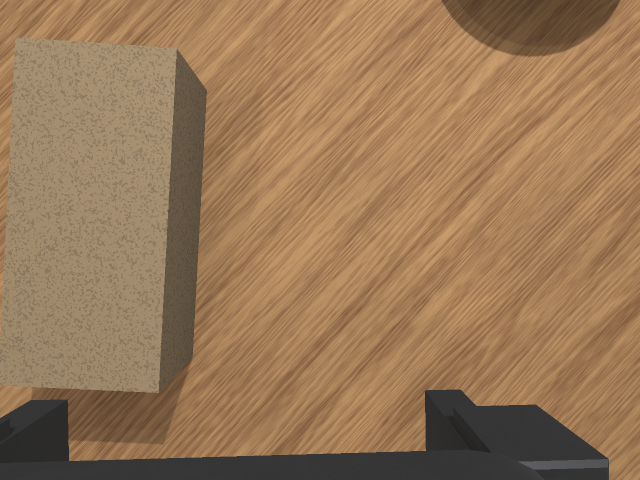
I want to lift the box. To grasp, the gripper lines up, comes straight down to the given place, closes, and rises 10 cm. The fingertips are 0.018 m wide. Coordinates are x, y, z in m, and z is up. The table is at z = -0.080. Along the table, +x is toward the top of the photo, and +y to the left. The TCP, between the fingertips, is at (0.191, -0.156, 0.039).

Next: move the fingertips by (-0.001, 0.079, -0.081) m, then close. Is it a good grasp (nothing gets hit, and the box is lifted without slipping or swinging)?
Yes
